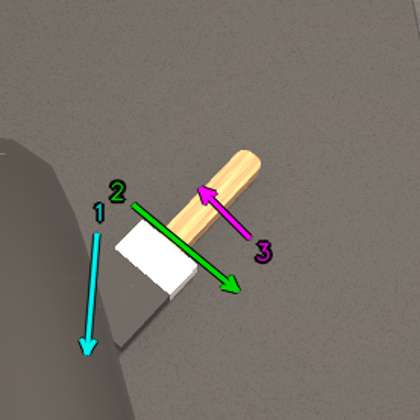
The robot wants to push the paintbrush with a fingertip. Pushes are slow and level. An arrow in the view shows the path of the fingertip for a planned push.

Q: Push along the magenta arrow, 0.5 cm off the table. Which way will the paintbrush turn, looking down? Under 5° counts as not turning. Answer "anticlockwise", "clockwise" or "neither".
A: anticlockwise
